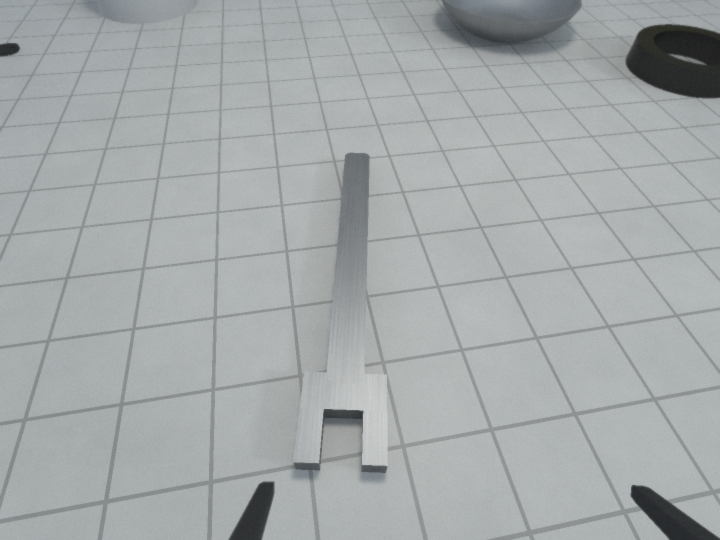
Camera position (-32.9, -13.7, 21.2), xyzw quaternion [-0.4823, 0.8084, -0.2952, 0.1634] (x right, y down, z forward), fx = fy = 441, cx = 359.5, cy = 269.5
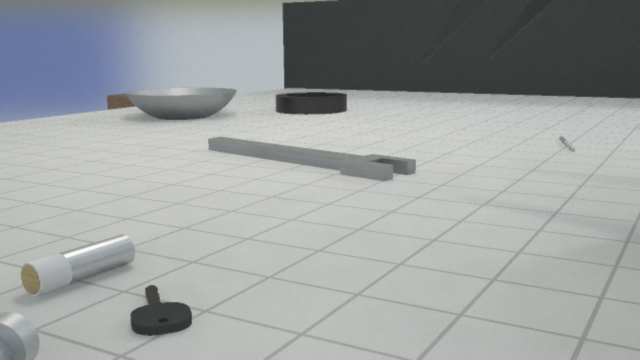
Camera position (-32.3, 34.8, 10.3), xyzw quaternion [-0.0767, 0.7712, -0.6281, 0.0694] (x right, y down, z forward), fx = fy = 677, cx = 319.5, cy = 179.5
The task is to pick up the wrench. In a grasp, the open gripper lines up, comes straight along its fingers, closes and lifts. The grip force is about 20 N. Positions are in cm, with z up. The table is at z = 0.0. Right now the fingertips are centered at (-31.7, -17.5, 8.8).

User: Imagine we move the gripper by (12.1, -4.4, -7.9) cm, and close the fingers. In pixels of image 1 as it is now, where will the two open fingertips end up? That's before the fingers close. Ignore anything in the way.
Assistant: (284, 283) and (444, 286)

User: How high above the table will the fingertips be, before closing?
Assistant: 0.9 cm

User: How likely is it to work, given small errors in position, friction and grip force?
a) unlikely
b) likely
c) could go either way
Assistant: b

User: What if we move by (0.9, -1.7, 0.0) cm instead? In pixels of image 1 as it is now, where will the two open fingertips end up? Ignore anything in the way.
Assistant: (320, 424) and (646, 428)

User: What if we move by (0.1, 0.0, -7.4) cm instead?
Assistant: (297, 532) and (535, 534)

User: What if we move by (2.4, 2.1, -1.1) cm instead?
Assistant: (180, 457) and (497, 460)

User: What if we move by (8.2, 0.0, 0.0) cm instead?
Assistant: (189, 270) and (446, 274)

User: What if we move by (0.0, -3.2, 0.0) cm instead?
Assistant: (380, 428) and (706, 432)

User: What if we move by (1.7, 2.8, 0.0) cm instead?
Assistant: (150, 479) and (506, 483)
